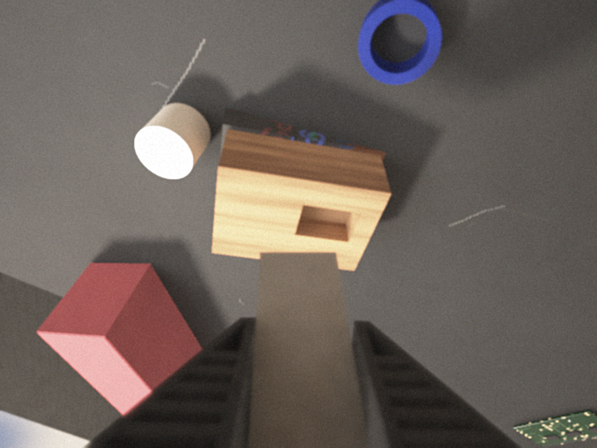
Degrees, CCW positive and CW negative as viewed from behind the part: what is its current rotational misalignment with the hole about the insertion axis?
10°
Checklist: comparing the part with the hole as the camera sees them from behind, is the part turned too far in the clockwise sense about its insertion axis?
No
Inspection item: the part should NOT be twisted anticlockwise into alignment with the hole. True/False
True
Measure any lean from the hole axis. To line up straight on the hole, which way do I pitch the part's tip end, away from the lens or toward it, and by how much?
Toward the lens, 6°
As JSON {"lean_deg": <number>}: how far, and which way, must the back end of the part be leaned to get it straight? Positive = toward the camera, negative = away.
{"lean_deg": -6}
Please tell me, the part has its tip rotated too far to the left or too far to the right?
Too far to the left.
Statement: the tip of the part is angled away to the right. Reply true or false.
false
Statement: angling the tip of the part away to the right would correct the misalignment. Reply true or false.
true
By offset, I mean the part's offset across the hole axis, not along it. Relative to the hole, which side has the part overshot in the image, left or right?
Left
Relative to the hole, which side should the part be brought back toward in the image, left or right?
Right
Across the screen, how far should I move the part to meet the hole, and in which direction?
10.1 mm to the right
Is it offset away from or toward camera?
Toward
